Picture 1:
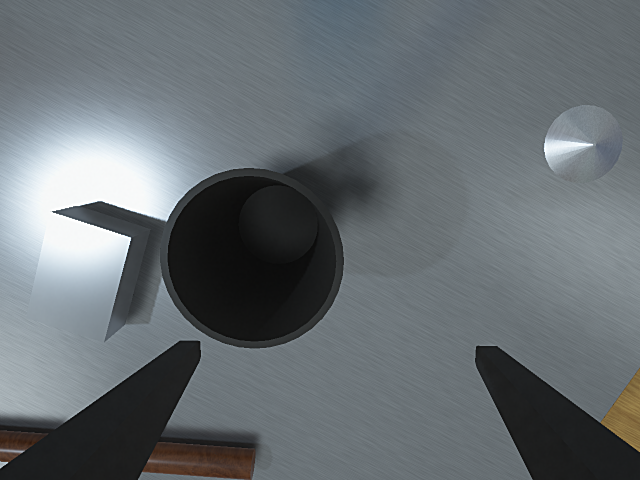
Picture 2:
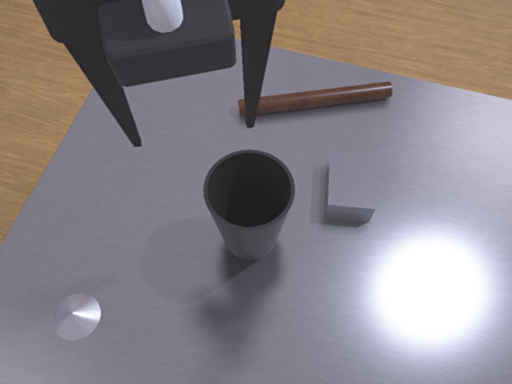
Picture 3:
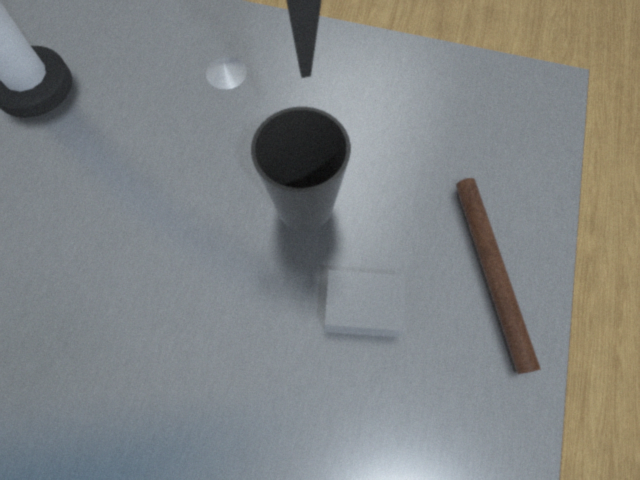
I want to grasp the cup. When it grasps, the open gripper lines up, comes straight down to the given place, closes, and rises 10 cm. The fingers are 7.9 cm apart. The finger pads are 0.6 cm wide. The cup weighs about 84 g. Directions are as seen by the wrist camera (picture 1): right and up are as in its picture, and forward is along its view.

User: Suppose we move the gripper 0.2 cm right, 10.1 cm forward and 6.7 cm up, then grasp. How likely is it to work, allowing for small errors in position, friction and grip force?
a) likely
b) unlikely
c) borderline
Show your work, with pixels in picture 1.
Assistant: Open fingertips: (251, 166) and (416, 167)
Their height above the table: 8.6 cm
Way in: a finger hits the cup at (235, 173).
Answer: b

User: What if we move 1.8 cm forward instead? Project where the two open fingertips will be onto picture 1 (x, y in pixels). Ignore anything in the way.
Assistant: (213, 337) and (459, 341)

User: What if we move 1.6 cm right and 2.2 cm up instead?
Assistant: (256, 274) and (531, 278)

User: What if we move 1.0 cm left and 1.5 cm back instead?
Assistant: (149, 360) and (454, 366)

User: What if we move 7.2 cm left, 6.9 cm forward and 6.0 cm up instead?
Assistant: (67, 173) and (254, 174)
